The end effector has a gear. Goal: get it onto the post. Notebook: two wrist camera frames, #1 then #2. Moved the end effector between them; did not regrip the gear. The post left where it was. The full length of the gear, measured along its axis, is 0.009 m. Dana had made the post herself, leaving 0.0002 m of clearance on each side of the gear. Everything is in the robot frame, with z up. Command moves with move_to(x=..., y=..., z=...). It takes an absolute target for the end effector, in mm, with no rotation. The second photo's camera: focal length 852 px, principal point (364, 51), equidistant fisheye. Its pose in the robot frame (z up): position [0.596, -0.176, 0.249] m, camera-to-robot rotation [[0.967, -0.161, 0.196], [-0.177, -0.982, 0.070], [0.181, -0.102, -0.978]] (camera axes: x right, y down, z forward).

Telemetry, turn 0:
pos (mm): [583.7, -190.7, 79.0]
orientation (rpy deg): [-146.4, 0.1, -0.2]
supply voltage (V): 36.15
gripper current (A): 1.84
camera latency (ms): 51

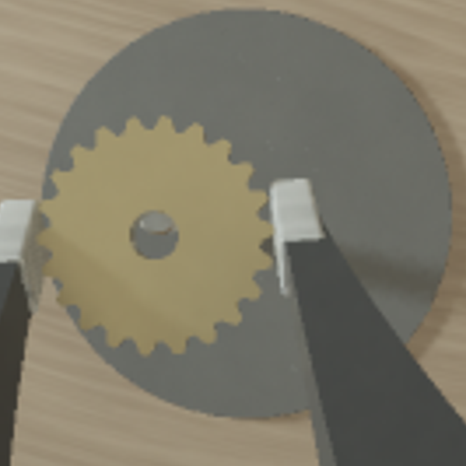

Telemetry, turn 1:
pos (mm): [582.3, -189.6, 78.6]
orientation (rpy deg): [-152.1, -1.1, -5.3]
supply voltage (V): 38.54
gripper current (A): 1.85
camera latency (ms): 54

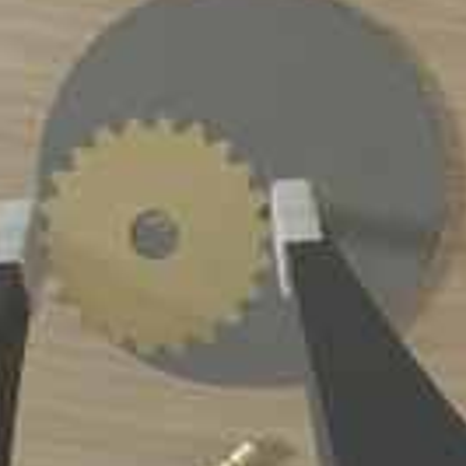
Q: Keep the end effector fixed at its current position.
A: move_to(x=582.3, y=-189.6, z=78.6)
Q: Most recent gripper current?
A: 1.85 A
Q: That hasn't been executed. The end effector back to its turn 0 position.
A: move_to(x=583.7, y=-190.7, z=79.0)
